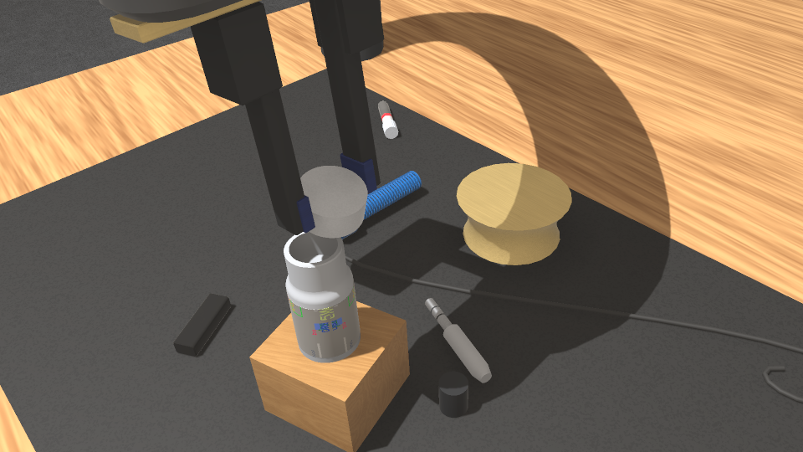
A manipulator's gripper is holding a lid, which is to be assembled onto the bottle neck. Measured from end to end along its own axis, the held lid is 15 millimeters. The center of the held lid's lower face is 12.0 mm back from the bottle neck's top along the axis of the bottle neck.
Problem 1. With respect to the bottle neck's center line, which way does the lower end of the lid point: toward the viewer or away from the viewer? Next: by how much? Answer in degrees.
Away, 13°

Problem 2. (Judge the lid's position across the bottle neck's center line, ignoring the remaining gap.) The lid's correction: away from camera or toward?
Toward the camera.

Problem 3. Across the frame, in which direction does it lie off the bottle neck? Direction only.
right

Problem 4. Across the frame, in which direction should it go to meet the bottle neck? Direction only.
left

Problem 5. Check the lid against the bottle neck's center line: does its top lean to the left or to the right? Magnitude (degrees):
Right, 9°

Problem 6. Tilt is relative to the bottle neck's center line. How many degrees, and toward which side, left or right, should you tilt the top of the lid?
9 degrees, left
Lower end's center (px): (330, 211)
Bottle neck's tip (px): (313, 246)
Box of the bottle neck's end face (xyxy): [284, 228, 342, 265]
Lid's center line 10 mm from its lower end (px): (331, 197)
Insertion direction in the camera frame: [0.05, 0.78, 0.62]
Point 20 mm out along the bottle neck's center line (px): (307, 213)
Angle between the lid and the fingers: 21°
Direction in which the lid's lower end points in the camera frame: [-0.15, 0.65, 0.75]
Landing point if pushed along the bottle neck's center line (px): (332, 231)
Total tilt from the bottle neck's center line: 16°
